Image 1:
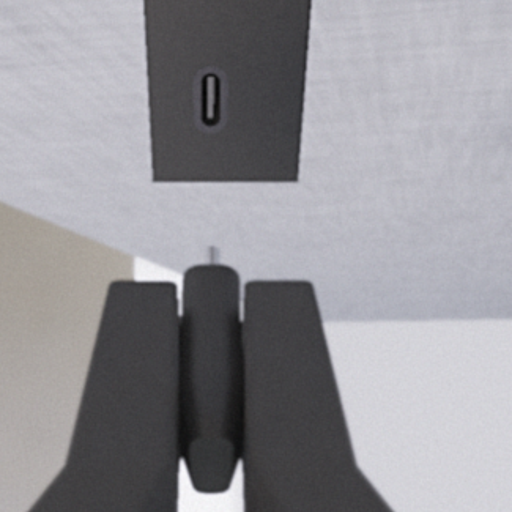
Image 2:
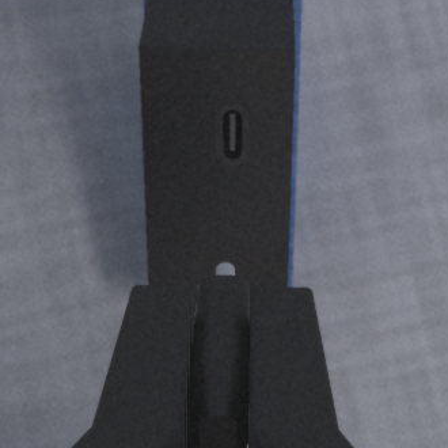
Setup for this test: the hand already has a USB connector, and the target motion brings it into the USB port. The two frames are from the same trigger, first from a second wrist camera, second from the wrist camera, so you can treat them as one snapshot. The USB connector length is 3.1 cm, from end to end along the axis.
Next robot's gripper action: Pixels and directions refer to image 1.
It's lined up and straight, so push it straight in.
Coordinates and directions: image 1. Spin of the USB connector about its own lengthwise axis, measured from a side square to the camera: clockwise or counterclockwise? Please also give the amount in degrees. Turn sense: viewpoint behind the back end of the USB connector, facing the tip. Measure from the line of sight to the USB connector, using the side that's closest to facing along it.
0°
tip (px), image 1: (210, 272)
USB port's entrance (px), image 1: (210, 100)
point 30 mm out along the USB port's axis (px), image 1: (210, 212)
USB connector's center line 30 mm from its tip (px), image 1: (211, 457)
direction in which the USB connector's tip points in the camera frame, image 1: [0.00, -0.72, 0.70]
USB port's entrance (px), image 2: (232, 134)
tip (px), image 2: (225, 287)
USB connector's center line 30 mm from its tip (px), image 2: (218, 438)
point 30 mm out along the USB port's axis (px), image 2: (227, 234)
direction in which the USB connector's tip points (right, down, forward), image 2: [0.00, -0.55, 0.83]
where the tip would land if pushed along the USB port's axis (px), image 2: (232, 135)
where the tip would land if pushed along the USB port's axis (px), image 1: (210, 99)
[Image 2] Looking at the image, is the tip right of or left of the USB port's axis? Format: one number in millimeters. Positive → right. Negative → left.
0
